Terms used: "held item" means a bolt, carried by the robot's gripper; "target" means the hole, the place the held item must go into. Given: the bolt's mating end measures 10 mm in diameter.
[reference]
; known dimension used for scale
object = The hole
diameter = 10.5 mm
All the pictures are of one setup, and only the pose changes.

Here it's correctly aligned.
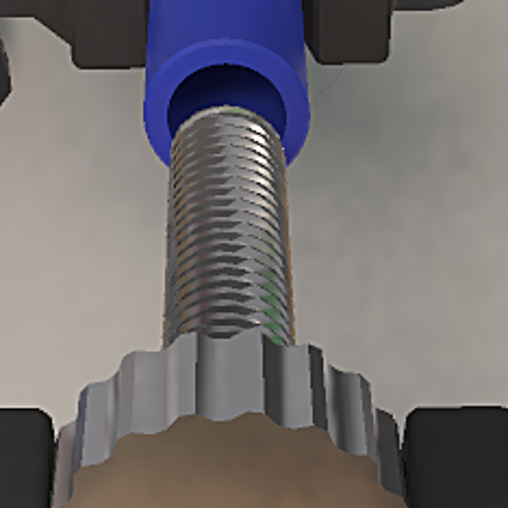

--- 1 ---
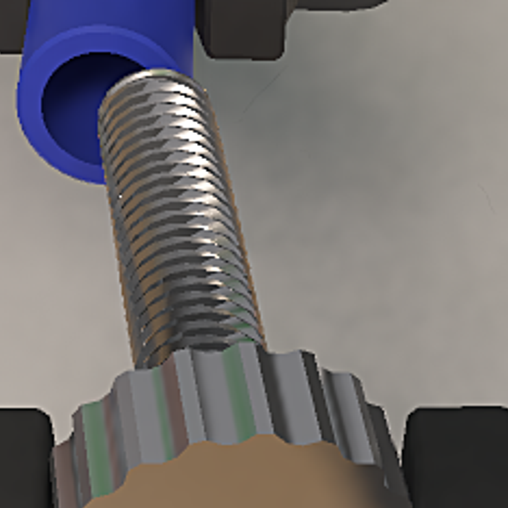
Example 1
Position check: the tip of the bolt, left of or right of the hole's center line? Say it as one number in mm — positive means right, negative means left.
4

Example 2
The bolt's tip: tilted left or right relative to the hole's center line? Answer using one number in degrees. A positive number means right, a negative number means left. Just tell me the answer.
-8

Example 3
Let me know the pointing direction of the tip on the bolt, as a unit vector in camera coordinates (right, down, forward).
[-0.17, -0.76, 0.62]

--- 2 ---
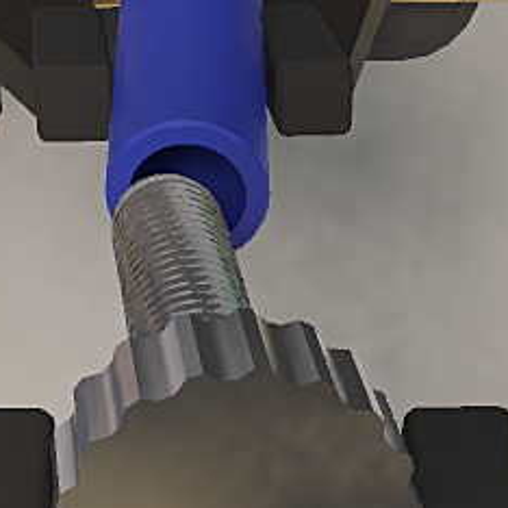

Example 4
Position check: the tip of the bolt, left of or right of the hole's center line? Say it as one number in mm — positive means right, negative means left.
-2

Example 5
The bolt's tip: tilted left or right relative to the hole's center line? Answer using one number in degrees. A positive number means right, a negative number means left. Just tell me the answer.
-6

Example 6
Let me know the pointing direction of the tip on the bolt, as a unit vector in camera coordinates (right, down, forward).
[-0.16, -0.58, 0.80]

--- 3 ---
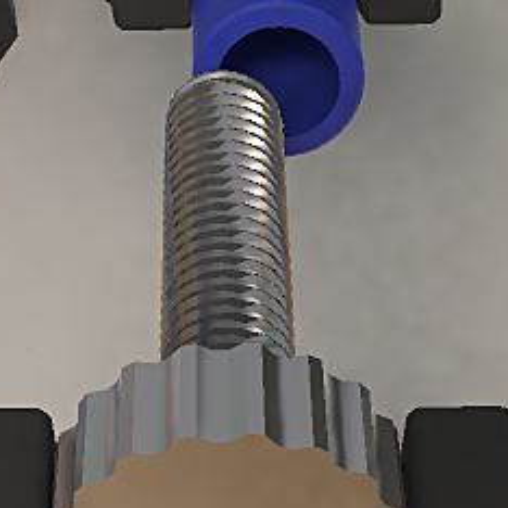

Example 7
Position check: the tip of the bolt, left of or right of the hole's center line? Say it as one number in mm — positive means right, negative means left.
-5

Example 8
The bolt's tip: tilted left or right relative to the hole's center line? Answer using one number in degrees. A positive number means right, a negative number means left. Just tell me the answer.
0

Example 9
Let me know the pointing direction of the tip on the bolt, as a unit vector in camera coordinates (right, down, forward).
[-0.05, -0.76, 0.64]
